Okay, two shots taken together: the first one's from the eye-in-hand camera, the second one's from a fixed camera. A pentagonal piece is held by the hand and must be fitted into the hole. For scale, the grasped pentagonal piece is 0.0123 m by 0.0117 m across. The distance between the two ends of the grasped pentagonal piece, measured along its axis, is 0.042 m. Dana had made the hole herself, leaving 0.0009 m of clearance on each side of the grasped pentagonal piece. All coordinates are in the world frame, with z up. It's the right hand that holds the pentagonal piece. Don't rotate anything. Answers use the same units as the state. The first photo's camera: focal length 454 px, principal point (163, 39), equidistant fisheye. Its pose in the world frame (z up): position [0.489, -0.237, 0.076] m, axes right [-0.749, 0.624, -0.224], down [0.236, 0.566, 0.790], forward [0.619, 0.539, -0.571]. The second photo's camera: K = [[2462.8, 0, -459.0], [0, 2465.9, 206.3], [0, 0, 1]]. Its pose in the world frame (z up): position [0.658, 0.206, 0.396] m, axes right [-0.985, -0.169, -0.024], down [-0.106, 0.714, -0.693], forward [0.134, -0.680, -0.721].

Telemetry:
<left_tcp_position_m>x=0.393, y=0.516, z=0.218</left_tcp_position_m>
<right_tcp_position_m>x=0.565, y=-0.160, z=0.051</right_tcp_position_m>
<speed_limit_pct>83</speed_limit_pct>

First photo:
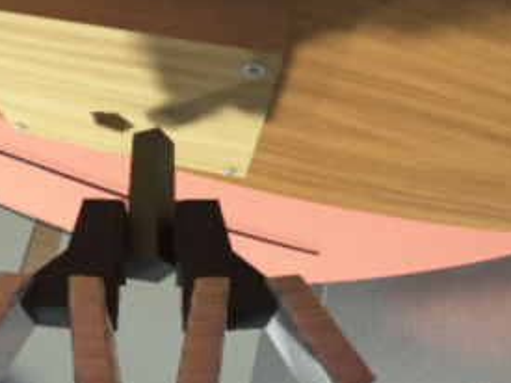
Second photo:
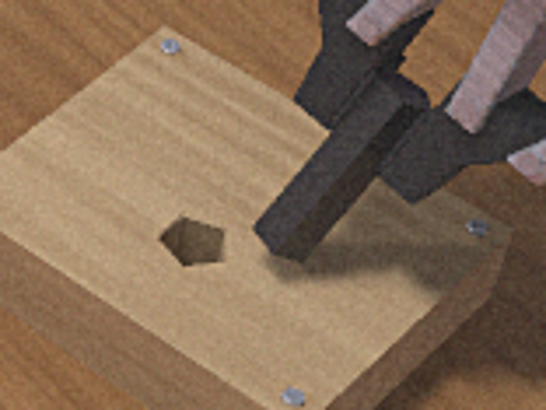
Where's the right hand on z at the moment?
0.051
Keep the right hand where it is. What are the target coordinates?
x=0.565, y=-0.160, z=0.051
